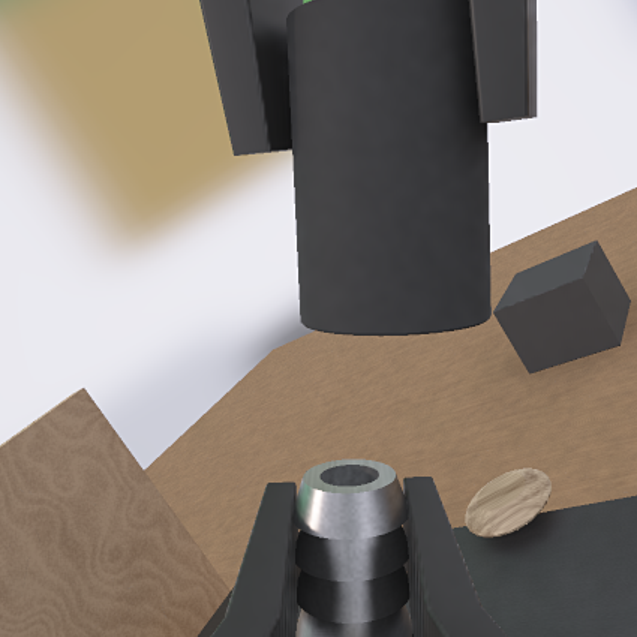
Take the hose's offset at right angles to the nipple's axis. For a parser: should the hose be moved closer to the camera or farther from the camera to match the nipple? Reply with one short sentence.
It should be moved farther from the camera.
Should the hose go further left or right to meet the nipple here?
left
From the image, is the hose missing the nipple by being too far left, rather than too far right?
No
